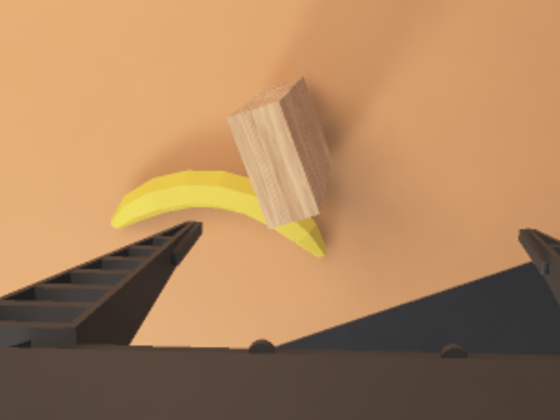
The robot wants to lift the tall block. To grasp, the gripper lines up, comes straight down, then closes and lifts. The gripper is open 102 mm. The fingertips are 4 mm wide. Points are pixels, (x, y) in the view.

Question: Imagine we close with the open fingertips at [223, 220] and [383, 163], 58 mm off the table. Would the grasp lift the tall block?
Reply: Yes.
